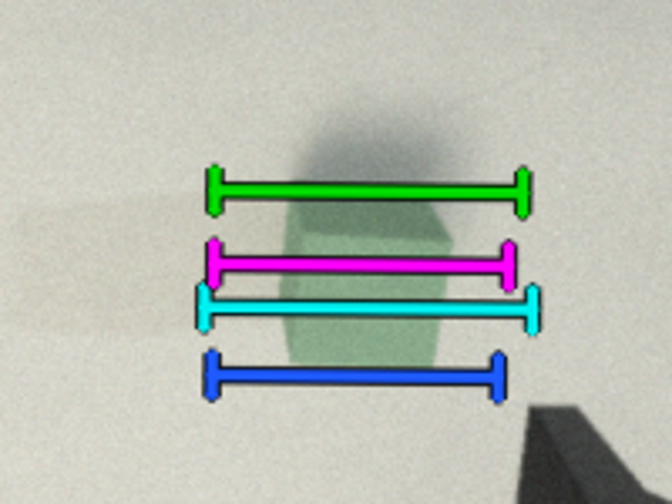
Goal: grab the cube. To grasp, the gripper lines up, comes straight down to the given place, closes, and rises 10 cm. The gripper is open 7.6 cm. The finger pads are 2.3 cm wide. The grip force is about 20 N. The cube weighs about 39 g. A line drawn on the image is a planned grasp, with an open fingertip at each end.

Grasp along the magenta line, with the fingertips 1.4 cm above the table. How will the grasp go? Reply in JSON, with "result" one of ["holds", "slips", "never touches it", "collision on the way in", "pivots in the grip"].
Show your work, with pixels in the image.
Open fingertips: (214, 263) and (508, 266)
Way in: clear.
The fingers overlap it by 2.1 cm from their tips.
Width at the pads: 3.5 cm
Once gripped, the pads press on it head-on.
Weight: about 39 g
Center of mass: (358, 272), 0.1 cm horizontally from the middle of where it's gripped
The pads can hold that.
Answer: {"result": "holds"}
